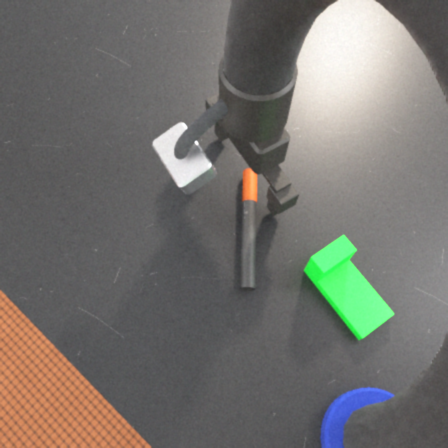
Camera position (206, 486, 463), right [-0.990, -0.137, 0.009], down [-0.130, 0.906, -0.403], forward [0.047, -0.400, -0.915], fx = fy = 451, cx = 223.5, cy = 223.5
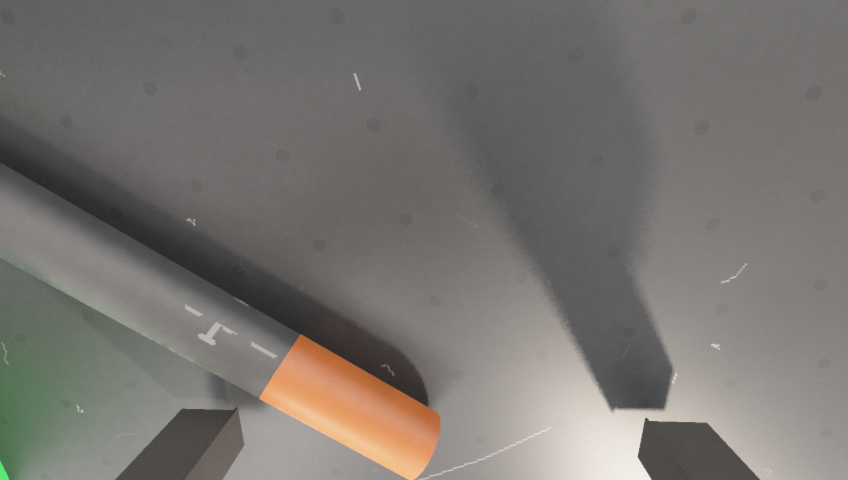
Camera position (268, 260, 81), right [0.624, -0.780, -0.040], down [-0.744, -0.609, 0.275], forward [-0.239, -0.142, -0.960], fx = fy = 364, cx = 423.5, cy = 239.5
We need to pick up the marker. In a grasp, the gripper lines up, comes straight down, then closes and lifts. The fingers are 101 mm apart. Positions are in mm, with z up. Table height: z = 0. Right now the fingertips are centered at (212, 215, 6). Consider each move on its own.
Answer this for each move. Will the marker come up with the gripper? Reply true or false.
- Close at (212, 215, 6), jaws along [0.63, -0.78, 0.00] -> false
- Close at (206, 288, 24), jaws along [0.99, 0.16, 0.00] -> false
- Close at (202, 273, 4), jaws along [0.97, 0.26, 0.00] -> true
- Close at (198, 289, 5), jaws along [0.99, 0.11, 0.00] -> true
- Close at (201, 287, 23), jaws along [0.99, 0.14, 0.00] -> false
